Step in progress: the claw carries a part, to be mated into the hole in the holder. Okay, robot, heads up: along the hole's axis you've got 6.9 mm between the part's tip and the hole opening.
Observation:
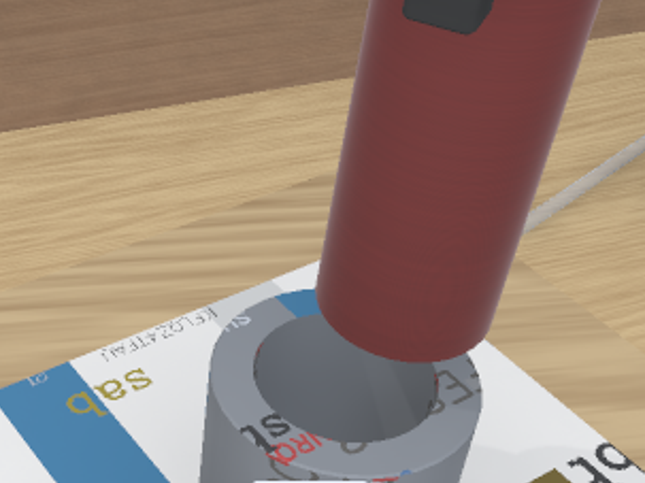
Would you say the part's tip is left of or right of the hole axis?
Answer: right

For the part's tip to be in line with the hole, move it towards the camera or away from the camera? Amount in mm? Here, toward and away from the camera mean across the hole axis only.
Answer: towards, 11.0 mm

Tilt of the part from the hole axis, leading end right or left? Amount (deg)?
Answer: left, 1 deg

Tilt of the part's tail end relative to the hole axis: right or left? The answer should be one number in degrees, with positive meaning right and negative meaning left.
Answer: 1

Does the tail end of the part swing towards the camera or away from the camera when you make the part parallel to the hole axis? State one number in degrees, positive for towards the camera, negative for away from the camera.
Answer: -3
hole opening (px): [345, 374]
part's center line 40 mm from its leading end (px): [455, 101]
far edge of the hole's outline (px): [359, 315]
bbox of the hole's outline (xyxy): [253, 313, 438, 442]
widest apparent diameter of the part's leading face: 154 px
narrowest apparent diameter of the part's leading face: 102 px
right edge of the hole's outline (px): [438, 393]
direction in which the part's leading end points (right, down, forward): [-0.05, 0.70, 0.72]
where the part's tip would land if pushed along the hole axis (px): [394, 338]
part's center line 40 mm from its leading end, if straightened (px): [450, 92]
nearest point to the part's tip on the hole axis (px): [351, 342]
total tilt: 3 deg
